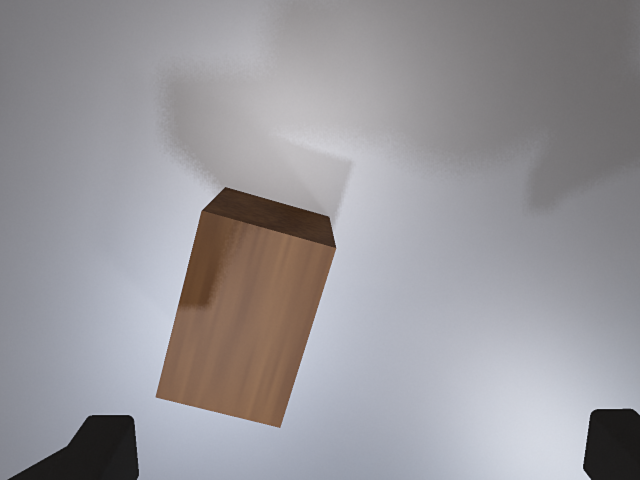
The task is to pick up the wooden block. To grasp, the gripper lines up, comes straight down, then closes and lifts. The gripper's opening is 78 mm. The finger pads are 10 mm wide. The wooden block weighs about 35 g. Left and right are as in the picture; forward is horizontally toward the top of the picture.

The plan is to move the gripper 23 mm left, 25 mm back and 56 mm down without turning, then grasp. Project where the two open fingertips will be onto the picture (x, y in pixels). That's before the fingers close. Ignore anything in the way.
(122, 402) and (395, 399)

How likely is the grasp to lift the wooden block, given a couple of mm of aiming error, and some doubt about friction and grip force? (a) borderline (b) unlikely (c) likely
b

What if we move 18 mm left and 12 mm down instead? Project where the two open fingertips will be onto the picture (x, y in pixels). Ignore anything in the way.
(62, 409) and (461, 404)

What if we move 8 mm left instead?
(91, 448) and (540, 442)

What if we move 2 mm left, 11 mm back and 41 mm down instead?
(183, 384) and (490, 381)

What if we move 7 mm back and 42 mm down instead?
(190, 368) and (498, 365)

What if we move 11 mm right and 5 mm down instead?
(209, 428) and (632, 422)
